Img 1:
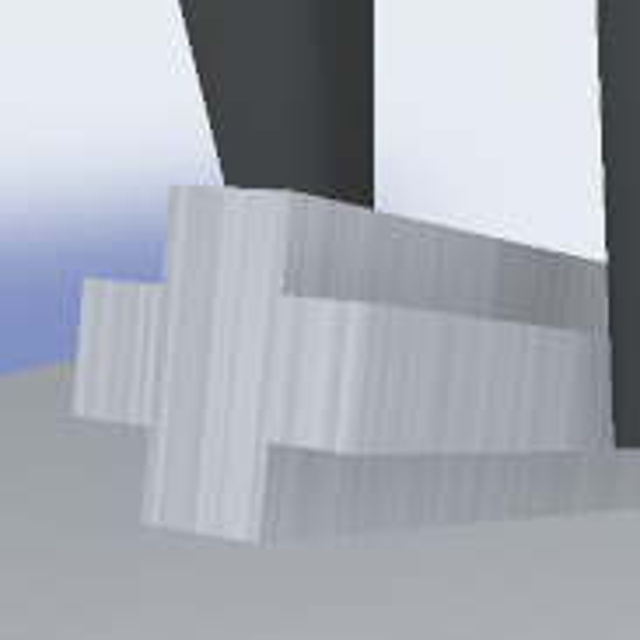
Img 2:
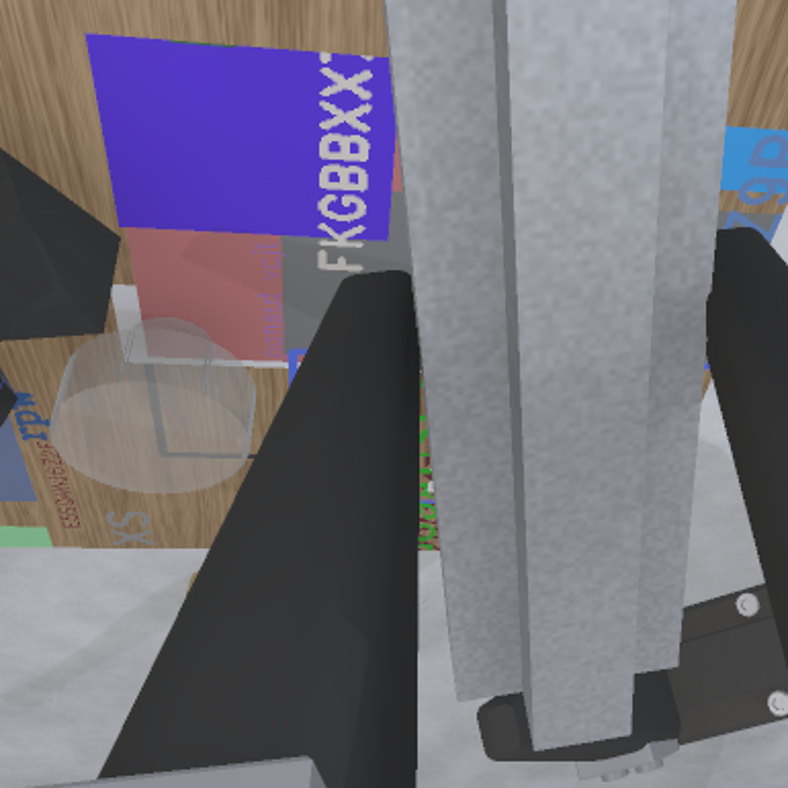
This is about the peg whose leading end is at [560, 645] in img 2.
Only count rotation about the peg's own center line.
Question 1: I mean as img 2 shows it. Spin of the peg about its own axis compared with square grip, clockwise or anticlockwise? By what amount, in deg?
7° anticlockwise
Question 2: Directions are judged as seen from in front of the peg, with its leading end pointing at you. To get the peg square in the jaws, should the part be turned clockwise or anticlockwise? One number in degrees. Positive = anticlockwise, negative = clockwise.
7
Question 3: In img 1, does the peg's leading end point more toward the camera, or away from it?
toward
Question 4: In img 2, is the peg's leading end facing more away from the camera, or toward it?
away
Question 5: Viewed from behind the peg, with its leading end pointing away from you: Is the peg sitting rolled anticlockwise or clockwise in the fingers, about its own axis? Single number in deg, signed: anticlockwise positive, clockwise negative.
7
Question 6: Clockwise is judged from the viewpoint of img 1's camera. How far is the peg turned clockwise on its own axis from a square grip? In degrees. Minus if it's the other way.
7
